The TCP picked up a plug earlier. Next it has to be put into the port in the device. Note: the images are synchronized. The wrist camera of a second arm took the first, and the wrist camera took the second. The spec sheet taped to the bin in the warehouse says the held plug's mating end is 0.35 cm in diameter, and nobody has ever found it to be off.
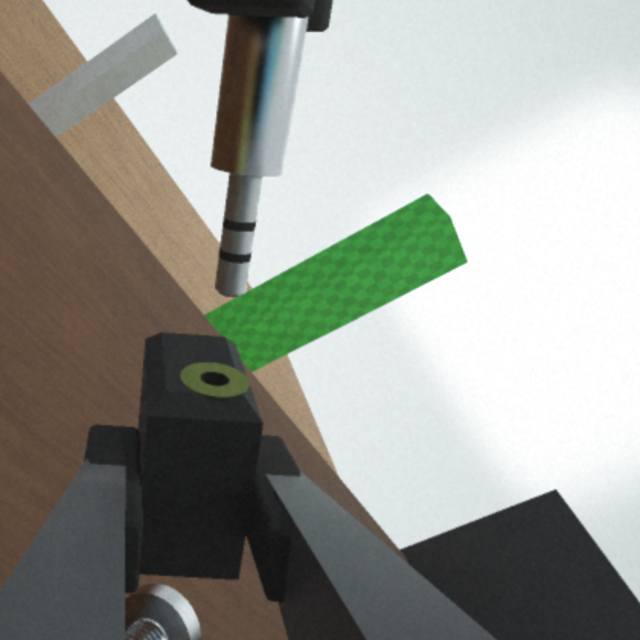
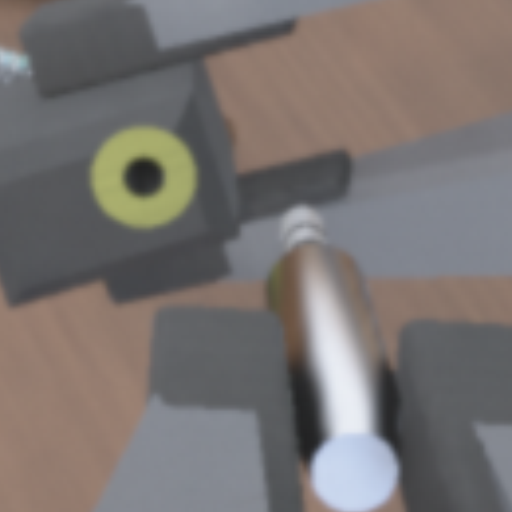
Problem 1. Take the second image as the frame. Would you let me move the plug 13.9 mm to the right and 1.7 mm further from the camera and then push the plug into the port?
Not yet. That move goes the wrong way. Move the plug 13.9 mm to the left and 1.7 mm further from the camera. Then guide it straight in.

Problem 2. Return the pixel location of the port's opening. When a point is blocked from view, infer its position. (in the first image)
[214, 378]

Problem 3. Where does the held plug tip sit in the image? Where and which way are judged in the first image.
[229, 293]

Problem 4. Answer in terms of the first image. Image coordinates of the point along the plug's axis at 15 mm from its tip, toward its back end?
[248, 159]

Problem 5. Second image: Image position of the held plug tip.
[301, 224]

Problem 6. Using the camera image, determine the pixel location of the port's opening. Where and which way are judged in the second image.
[143, 177]

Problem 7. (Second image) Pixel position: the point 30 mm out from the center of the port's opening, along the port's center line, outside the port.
[130, 309]

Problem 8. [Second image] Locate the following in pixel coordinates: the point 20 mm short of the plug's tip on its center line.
[323, 325]

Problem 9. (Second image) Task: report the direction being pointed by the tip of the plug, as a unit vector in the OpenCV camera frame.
[-0.04, -0.14, 0.99]

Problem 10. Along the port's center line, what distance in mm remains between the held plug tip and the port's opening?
18.4 mm

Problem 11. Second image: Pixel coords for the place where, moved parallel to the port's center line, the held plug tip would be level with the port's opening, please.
[288, 153]

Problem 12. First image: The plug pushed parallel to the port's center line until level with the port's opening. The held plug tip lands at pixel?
[211, 434]
